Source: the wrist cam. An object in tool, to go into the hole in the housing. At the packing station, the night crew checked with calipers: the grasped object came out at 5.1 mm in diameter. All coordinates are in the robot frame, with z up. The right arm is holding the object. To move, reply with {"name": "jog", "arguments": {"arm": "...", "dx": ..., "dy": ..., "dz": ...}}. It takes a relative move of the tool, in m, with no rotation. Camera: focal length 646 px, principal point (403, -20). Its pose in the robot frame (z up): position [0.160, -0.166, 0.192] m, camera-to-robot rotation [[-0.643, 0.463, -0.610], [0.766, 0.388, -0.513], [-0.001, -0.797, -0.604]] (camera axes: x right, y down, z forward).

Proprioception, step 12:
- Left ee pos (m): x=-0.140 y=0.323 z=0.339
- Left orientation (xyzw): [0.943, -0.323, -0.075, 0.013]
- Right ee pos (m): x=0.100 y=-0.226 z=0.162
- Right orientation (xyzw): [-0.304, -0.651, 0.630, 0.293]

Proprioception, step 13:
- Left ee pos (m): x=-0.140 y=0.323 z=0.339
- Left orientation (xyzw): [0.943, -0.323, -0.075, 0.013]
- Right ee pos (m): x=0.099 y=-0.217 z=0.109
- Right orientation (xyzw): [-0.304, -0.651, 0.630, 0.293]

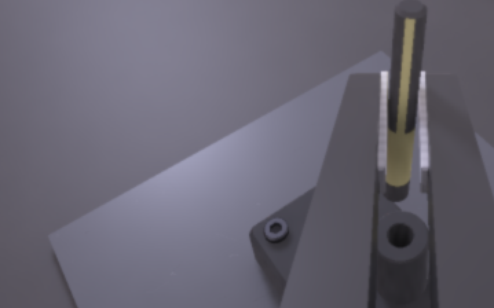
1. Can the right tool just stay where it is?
{"name": "jog", "arguments": {"arm": "right", "dx": 0.000, "dy": 0.000, "dz": 0.000}}
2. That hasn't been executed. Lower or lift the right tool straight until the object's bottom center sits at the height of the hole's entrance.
{"name": "jog", "arguments": {"arm": "right", "dx": 0.000, "dy": 0.000, "dz": -0.016}}
